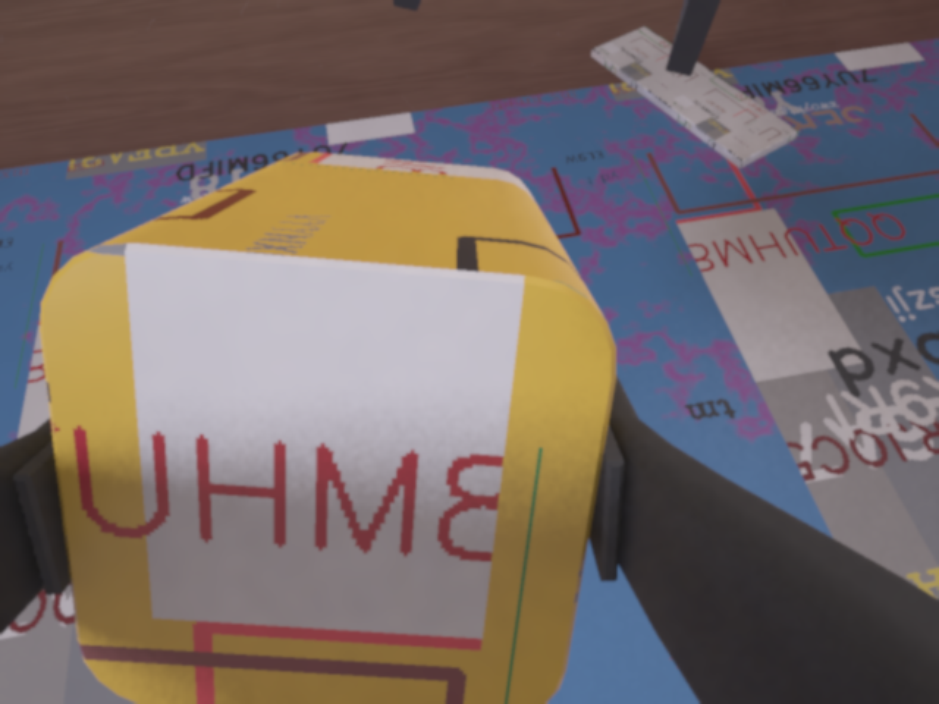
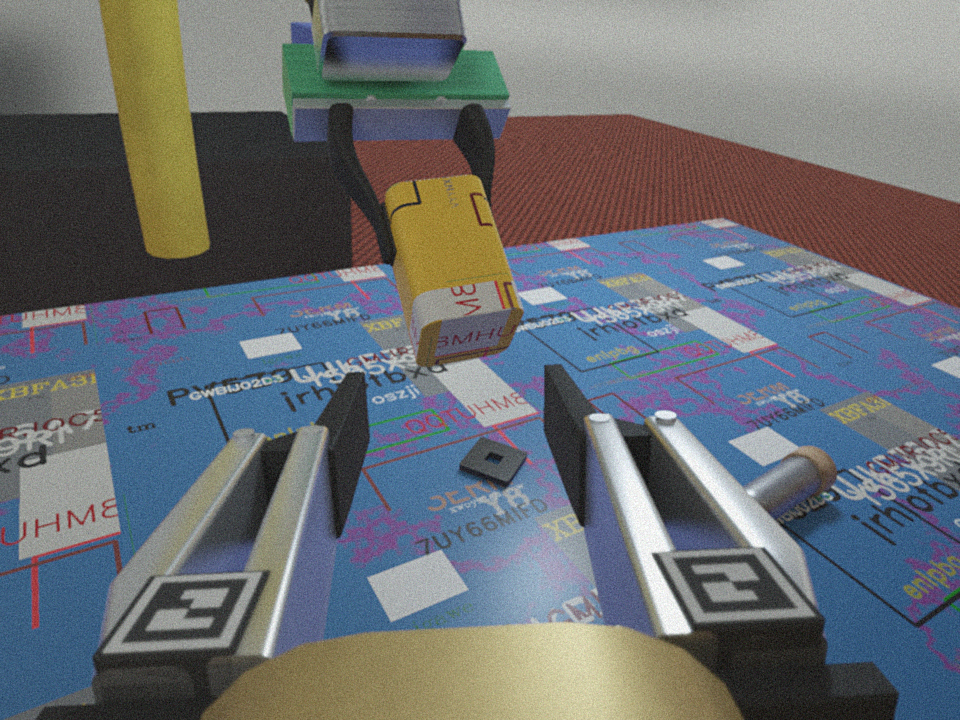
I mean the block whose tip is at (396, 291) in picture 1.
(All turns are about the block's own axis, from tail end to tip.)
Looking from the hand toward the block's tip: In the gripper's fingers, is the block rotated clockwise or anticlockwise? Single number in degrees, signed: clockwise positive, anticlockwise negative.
6

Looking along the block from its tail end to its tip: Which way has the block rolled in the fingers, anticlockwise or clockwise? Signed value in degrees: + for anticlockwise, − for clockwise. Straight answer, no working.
-6
